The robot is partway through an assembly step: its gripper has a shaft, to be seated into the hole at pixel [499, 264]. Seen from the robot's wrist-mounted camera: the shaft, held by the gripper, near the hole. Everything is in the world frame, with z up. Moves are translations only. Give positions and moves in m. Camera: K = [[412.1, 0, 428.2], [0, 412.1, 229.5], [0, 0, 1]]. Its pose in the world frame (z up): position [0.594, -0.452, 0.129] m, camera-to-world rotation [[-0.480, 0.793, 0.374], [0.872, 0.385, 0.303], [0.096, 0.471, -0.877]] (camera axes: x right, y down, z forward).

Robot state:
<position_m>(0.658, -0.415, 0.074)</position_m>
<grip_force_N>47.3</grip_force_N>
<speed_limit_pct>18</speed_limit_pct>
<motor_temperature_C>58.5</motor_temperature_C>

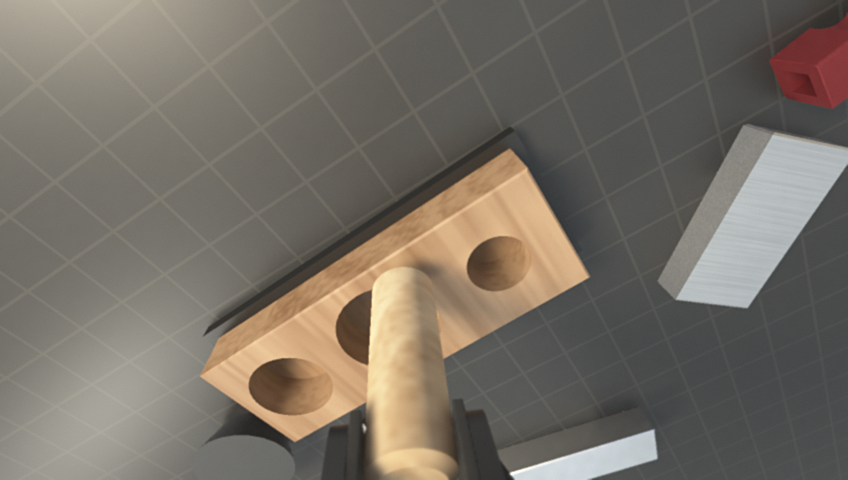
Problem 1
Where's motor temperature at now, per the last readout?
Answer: 58.5 C
